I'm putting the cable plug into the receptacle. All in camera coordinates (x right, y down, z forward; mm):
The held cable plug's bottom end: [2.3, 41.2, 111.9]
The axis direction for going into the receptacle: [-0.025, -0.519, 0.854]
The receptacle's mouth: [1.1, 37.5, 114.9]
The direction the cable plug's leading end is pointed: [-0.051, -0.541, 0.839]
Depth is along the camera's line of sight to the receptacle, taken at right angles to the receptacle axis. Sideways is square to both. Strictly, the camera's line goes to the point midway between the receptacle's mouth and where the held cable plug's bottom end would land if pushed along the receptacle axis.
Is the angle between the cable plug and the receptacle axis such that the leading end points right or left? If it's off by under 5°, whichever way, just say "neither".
neither

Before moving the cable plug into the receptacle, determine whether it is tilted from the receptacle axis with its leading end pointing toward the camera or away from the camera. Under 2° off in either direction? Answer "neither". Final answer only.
neither

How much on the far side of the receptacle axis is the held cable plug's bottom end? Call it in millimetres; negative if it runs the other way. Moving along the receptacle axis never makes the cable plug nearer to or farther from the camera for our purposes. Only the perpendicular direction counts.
1.7

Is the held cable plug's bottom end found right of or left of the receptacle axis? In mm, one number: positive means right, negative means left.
1.0
